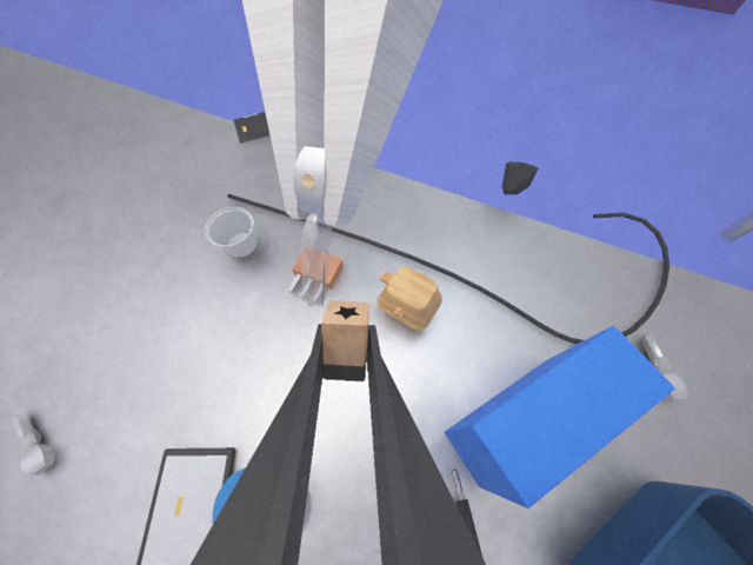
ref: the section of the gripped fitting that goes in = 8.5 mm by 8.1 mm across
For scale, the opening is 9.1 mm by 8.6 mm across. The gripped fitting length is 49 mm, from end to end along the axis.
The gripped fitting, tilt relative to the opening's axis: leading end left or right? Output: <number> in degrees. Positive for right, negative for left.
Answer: -4.1
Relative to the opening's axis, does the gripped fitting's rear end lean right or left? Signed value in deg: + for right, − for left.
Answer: 4.1
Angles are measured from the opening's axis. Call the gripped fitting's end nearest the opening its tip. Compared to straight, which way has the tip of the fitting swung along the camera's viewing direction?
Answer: Toward the camera
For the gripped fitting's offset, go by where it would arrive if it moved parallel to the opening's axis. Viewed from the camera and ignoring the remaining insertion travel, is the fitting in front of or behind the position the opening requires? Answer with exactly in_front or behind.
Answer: behind
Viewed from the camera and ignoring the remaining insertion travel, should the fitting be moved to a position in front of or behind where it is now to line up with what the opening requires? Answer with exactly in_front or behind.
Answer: in_front
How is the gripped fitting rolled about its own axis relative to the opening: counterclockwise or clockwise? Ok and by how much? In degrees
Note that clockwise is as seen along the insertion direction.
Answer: clockwise, 18.1 deg
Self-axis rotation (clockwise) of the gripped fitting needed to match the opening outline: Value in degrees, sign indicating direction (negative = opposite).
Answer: -18.1
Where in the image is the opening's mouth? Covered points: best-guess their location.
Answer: (347, 312)
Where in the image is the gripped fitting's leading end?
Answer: (314, 302)
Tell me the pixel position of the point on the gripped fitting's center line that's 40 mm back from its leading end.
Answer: (320, 181)
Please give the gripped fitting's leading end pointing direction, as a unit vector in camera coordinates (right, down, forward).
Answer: [-0.12, 0.92, 0.39]
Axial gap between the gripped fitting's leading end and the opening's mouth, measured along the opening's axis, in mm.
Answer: 2.8 mm
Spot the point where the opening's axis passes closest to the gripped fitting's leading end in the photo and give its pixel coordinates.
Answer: (347, 305)
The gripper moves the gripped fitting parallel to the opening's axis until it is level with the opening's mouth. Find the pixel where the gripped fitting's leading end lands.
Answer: (314, 308)
